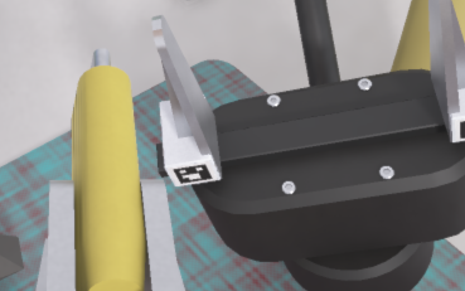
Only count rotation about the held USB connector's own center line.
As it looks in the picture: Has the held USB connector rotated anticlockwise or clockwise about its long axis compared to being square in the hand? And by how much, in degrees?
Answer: 7 deg clockwise
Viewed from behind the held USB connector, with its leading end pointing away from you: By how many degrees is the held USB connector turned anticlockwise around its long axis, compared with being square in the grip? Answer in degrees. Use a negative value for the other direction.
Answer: -7
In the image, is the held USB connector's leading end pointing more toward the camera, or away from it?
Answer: Away
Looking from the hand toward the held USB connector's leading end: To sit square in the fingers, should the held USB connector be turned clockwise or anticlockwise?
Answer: Anticlockwise
